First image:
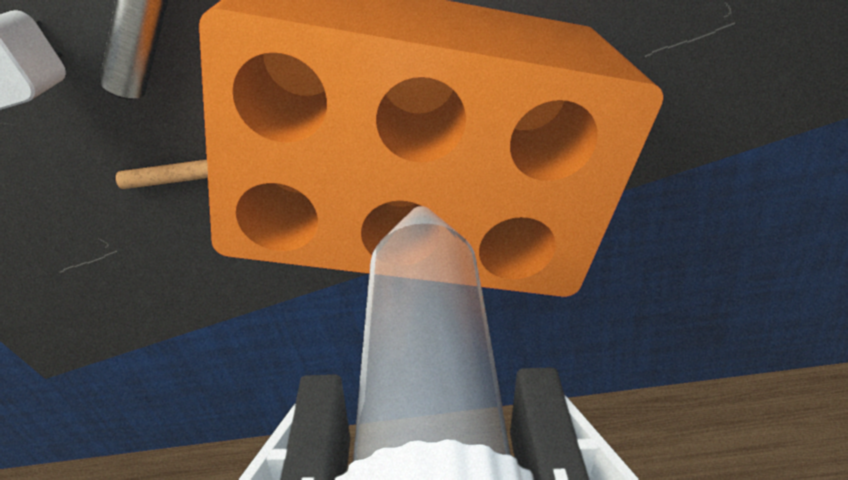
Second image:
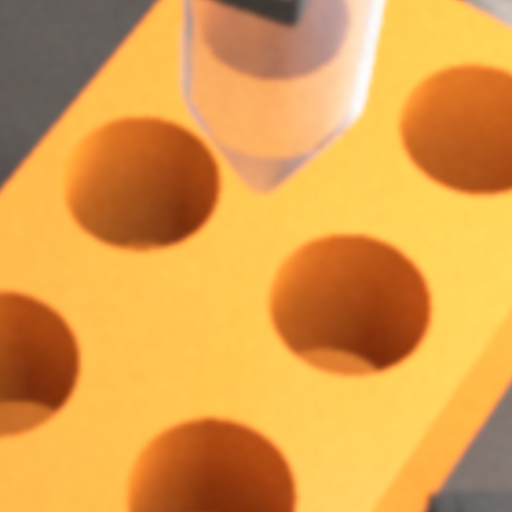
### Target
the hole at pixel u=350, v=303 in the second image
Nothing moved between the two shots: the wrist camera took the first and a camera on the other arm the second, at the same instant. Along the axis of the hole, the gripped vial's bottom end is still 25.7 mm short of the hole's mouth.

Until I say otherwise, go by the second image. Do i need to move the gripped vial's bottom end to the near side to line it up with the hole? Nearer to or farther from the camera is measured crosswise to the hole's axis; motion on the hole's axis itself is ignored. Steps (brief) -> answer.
The second image: tip at (262, 176), hole at (350, 303)
The first image: tip at (421, 216), hole at (421, 121)
Let g be the gap along the axis, d the offset away from the second image's camera, and s the offset to the right in the second image
s ≈ -17.5 mm
In the second image it looks 16.6 mm out along the axis: 0.51 g + 0.86 d + 0.05 s = 16.6
In the first image it looks -1.4 mm across the axis (right is positive): -0.98 d - 0.2 s = -1.4
Solving: g = 25.8 mm, d = 5.0 mm
Answer: Yes
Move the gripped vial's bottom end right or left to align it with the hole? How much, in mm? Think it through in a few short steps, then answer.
Tip at (262, 176), hole at (350, 303)
Gap along the axis ≈ 25.7 mm
Pushed straight in, it lands at (252, 263)
Its miss has a component of 102.9 px left
Scale that way ≈ 5.88 px/mm
Offset = 102.9 / 5.88 = 17.5 mm
Answer: 17.5 mm right
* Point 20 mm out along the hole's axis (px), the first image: (422, 150)
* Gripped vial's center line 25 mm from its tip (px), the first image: (423, 270)
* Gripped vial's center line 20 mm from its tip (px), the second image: (271, 96)
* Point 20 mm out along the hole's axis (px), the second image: (364, 239)
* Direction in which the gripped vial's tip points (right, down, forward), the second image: [-0.01, 0.36, 0.93]
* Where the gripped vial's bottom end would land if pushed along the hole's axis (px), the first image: (419, 173)
